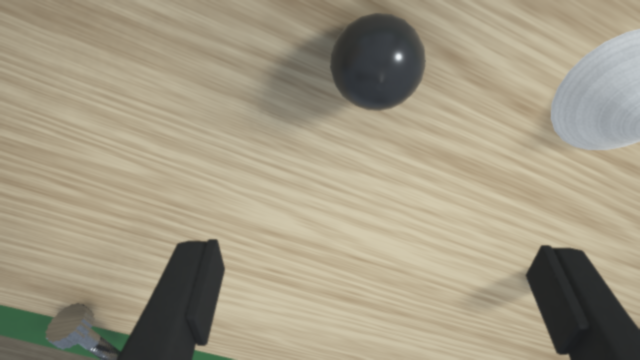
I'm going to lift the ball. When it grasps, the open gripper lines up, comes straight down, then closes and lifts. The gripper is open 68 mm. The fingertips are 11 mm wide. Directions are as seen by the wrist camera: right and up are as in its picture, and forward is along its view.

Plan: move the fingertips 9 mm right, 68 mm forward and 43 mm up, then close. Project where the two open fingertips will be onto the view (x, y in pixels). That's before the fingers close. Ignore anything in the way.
(286, 110) and (466, 112)

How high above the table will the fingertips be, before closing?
22 mm

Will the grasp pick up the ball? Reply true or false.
false
